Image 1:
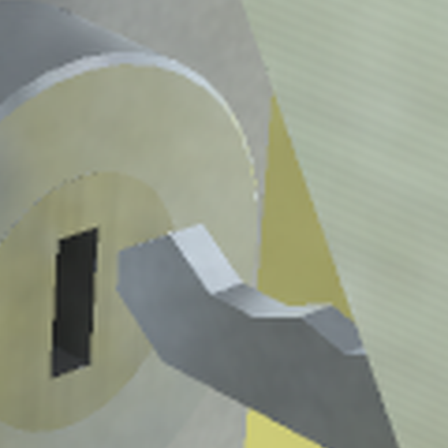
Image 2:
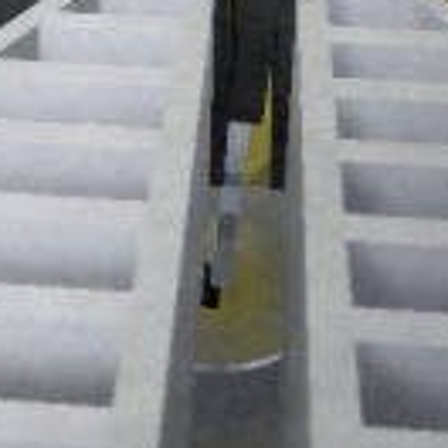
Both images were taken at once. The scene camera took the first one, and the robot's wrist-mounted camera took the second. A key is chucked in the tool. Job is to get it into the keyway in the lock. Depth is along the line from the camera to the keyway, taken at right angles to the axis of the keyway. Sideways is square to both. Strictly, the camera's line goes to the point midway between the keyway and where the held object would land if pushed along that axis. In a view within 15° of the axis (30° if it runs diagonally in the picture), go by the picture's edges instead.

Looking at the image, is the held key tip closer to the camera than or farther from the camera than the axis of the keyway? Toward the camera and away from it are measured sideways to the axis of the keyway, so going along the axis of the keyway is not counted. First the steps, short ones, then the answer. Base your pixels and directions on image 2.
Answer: Image 2: tip at (219, 280), keyway at (209, 285)
Image 1: tip at (133, 265), keyway at (73, 302)
Let g be the gap along the axis, d the offset away from image 2's camera, and s the offset to the right in image 2
s ≈ 1.0 mm
In image 2 it looks 0.6 mm out along the axis: 0.73 g + 0.69 d = 0.6
In image 1 it looks -2.6 mm across the axis (down is positive): 0.83 d + 0.55 s = -2.6
Solving: g = 4.4 mm, d = -3.8 mm
So: closer
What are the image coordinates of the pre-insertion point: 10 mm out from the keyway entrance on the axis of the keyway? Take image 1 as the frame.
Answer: (234, 387)
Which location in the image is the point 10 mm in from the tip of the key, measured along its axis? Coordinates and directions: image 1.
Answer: (301, 351)
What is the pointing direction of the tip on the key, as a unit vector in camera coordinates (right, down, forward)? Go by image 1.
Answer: [-0.57, -0.33, 0.75]
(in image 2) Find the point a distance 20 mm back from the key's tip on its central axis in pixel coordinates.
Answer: (239, 120)
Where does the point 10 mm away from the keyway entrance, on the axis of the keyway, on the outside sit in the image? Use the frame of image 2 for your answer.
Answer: (218, 211)
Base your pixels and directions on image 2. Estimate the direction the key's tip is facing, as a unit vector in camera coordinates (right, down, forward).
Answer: [-0.07, 0.88, 0.48]
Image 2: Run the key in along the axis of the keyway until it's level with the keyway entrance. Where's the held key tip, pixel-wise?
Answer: (215, 312)
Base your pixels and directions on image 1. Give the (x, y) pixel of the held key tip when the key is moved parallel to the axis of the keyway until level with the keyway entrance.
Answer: (63, 229)
